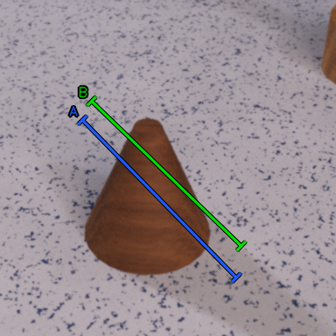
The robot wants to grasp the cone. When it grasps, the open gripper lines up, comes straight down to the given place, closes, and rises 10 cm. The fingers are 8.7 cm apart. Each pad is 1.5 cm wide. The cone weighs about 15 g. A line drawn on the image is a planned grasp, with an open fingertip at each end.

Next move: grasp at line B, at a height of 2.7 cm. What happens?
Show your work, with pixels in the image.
Open fingertips: (91, 101) and (241, 245)
Way in: clear.
The fingers overlap it by 1.5 cm from their tips.
Width at the pads: 2.0 cm
Once gripped, the pads press on it about 20° from head-on.
Weight: about 15 g
Center of mass: (147, 200), 0.2 cm horizontally from the middle of where it's gripped
The pads can hold that.
Answer: It's held firmly, and lifts cleanly.
